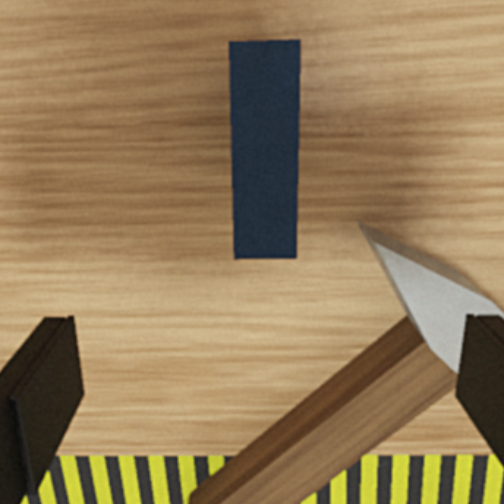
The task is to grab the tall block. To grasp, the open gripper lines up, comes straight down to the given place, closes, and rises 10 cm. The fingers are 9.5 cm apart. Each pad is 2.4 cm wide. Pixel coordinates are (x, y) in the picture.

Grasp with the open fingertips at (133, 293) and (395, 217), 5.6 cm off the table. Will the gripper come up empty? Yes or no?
Yes
